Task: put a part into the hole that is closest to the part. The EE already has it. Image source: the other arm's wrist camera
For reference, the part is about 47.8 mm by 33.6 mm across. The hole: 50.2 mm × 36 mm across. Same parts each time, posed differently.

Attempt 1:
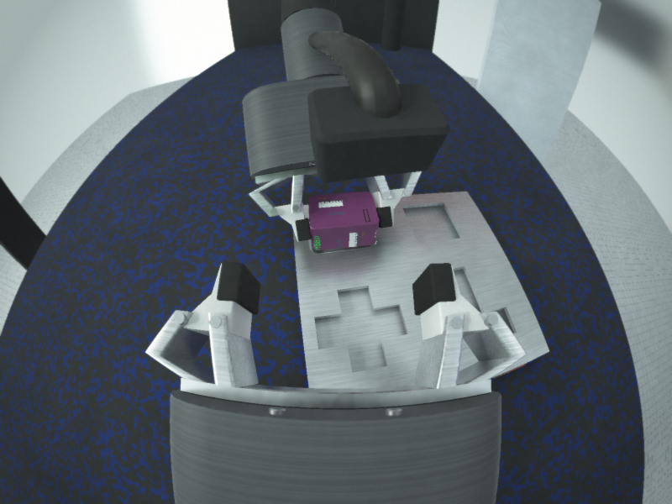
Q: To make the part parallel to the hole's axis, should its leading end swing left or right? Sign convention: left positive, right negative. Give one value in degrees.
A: +1

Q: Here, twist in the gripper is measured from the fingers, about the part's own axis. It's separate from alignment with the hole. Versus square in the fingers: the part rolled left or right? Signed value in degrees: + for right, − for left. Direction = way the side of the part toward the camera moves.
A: -5

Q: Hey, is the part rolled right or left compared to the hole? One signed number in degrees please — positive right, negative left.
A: -3

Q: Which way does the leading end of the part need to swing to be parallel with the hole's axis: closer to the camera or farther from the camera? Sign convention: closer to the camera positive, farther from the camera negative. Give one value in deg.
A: 0
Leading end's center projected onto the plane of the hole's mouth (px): [342, 239]

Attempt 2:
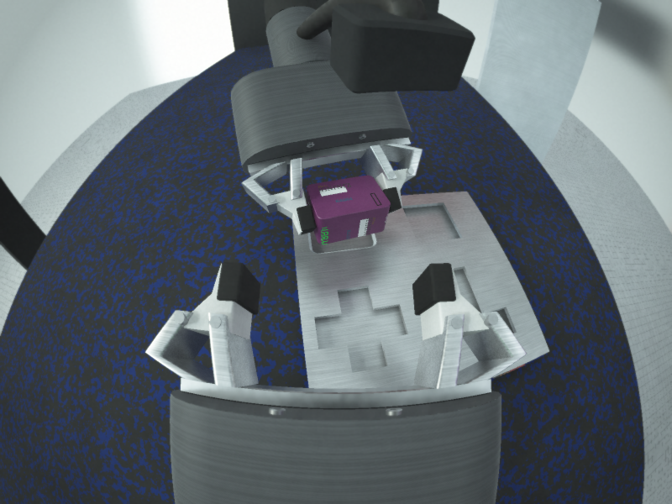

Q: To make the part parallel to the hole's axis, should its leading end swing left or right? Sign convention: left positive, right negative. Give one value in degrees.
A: -2

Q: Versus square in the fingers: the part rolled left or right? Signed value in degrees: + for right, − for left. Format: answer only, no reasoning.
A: 0

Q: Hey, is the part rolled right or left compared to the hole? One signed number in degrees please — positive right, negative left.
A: +9

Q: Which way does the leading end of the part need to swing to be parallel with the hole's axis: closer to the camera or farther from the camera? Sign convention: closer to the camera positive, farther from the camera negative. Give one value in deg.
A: -1
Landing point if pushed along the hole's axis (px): [344, 247]

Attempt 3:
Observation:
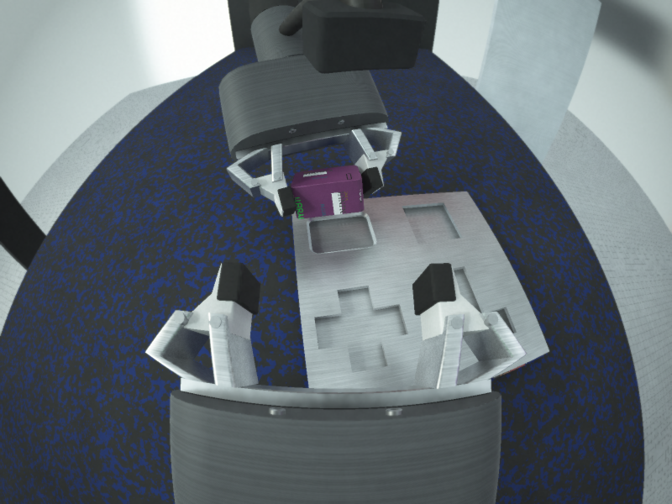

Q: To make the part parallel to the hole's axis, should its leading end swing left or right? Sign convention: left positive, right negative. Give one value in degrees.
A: +7

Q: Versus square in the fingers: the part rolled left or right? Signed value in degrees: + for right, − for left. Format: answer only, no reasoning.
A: -18

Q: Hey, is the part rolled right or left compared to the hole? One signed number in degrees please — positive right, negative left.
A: -6

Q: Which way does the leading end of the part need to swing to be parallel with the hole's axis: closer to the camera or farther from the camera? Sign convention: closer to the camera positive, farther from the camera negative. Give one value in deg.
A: -19
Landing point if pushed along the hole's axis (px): [330, 231]

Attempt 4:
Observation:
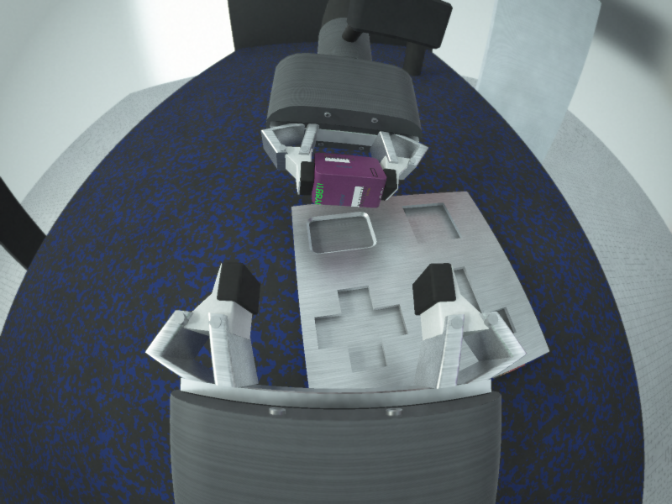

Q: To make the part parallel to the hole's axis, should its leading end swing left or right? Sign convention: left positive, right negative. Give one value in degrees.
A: -7

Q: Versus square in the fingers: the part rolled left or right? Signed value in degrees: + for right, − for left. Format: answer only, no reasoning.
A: 0

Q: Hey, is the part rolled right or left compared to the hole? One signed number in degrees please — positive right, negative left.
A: -4

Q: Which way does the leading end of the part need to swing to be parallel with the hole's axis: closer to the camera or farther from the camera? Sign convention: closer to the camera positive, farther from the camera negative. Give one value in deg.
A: -10
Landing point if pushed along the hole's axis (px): [343, 226]

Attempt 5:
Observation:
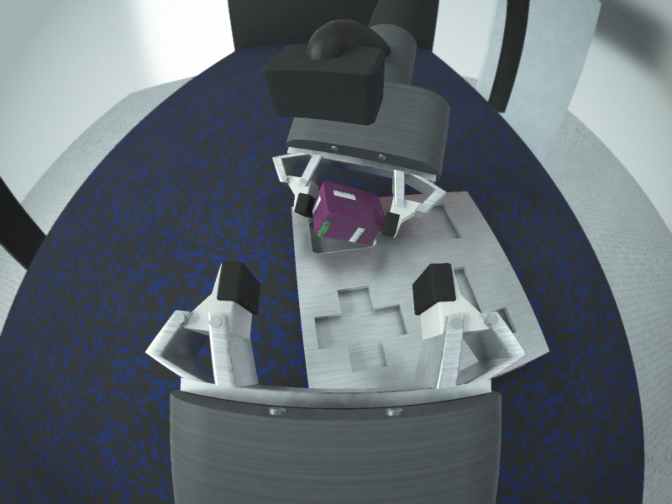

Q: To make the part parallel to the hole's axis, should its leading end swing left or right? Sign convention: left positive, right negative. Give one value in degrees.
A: -23

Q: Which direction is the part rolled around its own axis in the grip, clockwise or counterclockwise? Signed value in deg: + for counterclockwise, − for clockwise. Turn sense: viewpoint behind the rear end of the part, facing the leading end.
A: +26

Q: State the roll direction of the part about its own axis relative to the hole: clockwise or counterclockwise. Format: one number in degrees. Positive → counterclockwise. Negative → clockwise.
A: -2

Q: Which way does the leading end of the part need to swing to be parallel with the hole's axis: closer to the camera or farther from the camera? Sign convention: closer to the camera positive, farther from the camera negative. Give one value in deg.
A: -2
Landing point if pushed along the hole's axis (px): [341, 234]

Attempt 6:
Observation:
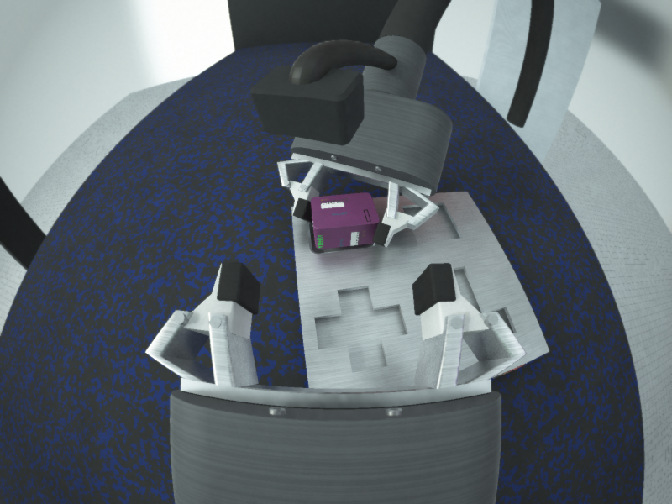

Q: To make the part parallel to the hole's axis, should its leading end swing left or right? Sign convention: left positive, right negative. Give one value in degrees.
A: 0

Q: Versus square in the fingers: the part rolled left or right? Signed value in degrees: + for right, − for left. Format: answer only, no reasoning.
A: +31

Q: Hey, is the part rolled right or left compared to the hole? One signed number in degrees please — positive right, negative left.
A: -1

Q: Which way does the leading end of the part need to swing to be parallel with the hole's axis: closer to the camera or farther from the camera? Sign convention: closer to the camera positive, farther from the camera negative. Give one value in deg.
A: 0
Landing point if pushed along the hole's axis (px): [343, 233]

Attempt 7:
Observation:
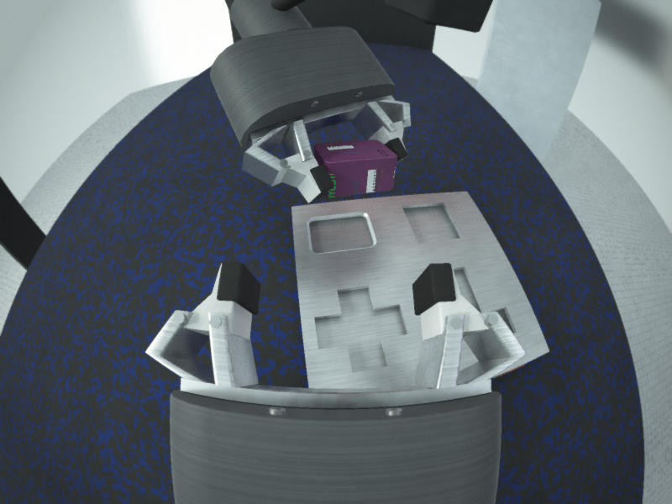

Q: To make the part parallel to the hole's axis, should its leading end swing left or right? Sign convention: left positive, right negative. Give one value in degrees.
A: 0

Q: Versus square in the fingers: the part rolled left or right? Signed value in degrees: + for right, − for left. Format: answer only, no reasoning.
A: -19

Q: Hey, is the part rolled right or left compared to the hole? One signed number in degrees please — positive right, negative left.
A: +8

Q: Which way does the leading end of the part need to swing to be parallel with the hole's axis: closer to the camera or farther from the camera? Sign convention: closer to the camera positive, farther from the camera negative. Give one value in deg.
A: -11
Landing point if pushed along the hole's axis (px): [350, 231]

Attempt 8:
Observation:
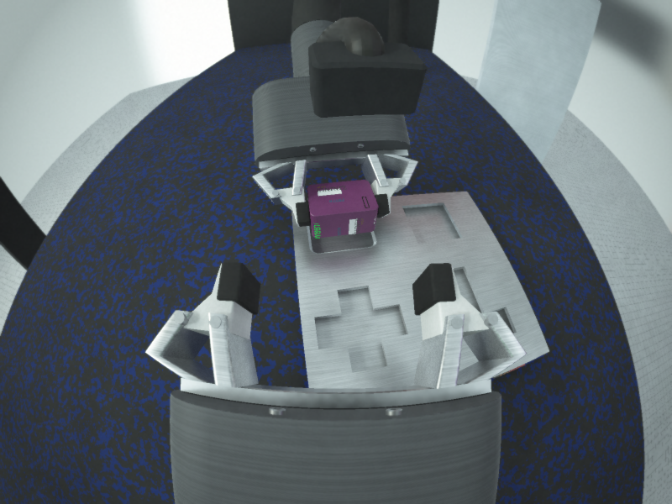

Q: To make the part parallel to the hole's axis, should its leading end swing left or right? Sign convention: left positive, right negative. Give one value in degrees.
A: 0

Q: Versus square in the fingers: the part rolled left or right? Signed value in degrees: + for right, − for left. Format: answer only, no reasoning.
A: 0

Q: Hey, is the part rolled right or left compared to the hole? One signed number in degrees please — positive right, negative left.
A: 0

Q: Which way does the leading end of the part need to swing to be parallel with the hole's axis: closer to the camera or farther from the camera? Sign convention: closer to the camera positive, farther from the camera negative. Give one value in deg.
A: 0
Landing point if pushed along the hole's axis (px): [340, 231]
